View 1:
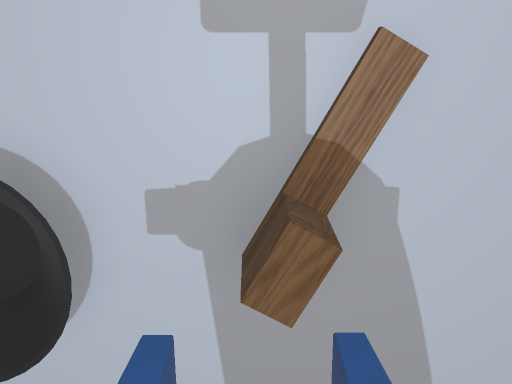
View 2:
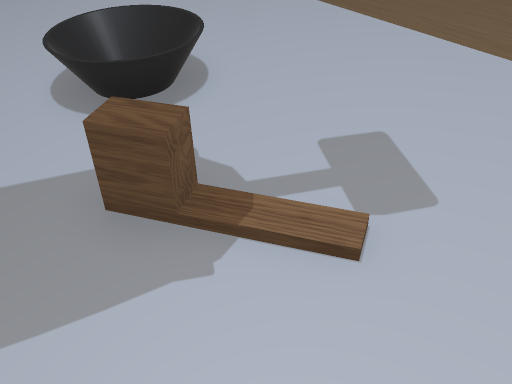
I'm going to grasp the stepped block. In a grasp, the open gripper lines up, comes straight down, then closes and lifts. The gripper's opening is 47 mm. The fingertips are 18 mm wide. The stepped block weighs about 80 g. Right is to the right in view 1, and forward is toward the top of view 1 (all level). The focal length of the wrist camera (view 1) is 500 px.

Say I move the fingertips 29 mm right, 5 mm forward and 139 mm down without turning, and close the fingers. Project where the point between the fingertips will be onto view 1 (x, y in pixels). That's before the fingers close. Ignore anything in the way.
(303, 204)

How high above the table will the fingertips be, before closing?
30 mm

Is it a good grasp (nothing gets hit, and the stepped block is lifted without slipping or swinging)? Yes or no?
No

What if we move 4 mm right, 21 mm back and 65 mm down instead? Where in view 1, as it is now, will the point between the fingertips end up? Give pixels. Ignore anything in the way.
(261, 314)
